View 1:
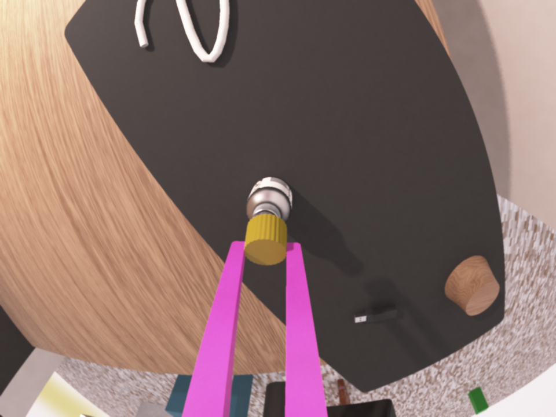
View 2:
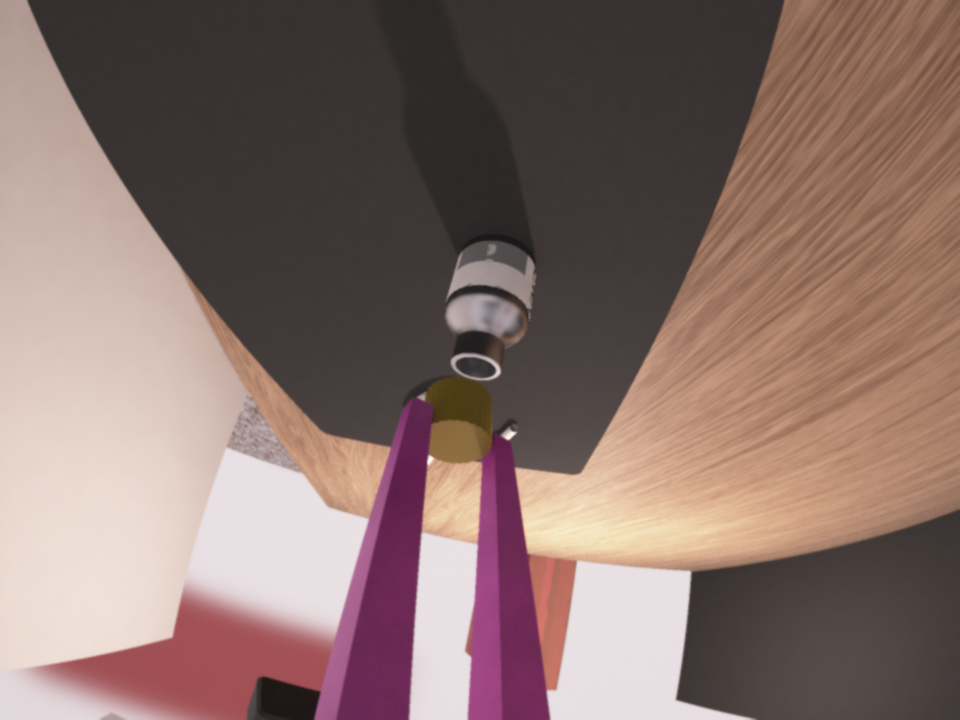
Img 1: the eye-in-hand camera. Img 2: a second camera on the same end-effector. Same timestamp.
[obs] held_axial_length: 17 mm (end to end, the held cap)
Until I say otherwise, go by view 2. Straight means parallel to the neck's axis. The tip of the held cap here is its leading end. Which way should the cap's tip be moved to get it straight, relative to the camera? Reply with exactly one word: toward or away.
toward

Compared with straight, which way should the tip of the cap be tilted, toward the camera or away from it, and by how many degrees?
Toward the camera, 18.5°

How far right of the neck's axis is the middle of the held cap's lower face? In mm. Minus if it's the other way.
-3

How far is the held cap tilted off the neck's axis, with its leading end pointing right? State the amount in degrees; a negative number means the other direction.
-6.2

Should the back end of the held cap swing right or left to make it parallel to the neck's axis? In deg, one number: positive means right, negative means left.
-6.2
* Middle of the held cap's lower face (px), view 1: (267, 228)
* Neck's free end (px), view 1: (265, 222)
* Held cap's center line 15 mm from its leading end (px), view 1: (265, 249)
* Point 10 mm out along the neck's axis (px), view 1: (263, 230)
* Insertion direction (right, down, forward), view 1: [0.06, -0.38, 0.92]
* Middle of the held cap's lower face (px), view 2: (458, 400)
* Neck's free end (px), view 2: (475, 368)
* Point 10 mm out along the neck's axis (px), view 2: (470, 394)
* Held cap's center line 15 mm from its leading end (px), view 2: (455, 436)
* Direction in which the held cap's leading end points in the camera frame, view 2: [0.02, -0.67, 0.74]
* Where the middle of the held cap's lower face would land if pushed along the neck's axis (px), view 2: (465, 367)
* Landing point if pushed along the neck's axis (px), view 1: (269, 218)

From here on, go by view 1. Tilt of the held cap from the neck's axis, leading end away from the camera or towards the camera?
Towards
